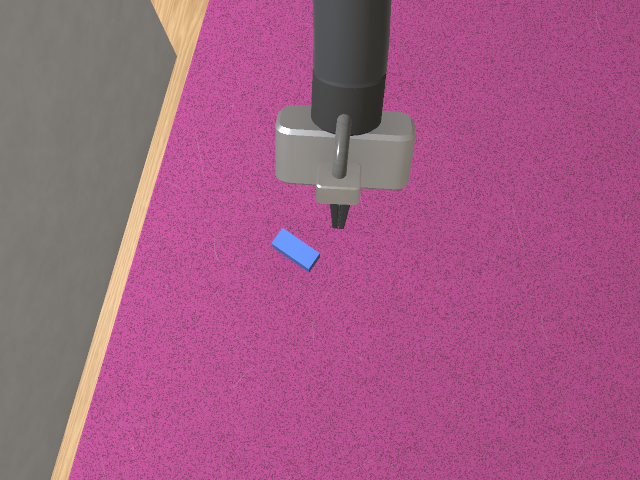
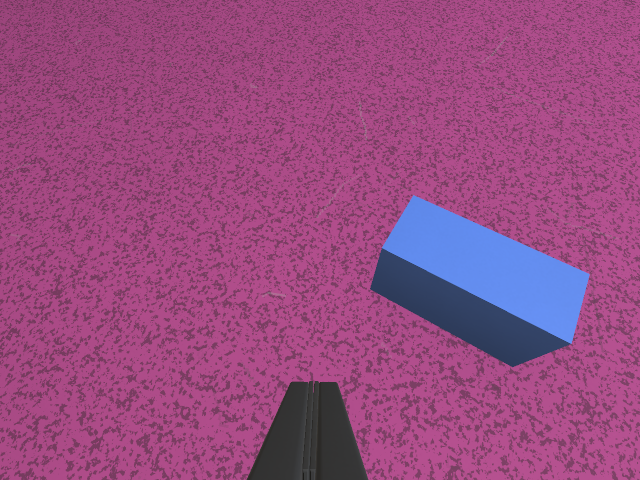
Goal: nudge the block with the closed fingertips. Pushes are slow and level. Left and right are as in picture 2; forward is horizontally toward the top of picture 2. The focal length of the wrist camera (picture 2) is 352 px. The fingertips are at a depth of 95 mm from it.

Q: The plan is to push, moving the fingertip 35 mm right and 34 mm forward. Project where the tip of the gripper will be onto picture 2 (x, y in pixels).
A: (424, 282)

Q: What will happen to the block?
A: It slides, and turns clockwise by about 25° (seen from above).
